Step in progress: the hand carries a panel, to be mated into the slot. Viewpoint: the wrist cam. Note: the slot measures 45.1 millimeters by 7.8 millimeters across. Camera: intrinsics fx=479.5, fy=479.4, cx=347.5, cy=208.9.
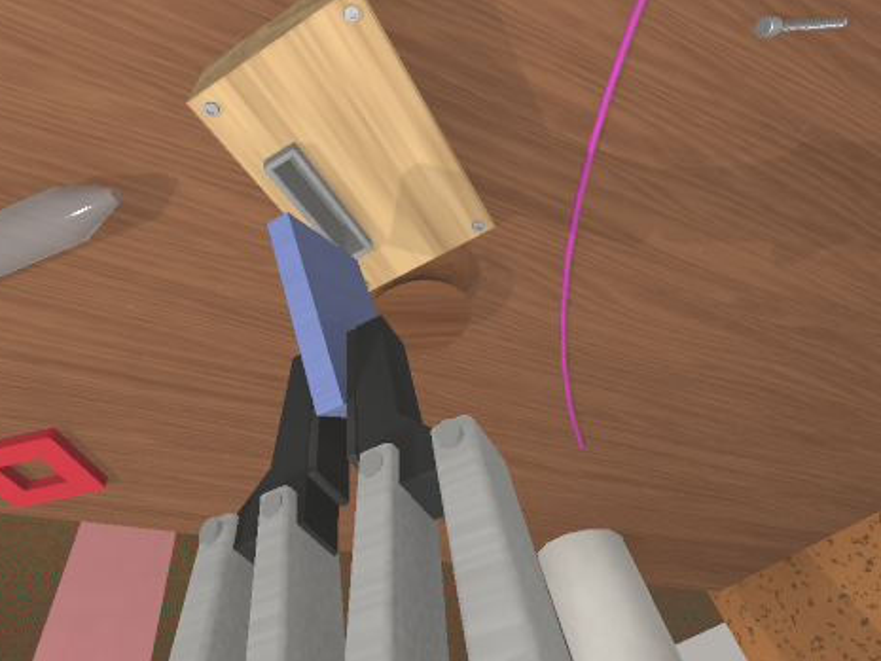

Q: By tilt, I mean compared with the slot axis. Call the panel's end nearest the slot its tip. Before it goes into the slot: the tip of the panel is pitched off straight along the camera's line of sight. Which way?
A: Toward the lens

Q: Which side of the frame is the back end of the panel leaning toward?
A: Right

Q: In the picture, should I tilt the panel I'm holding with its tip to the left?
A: No

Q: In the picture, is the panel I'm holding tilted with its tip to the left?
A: Yes

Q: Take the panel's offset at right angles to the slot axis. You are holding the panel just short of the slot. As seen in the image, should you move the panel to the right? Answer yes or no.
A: Yes
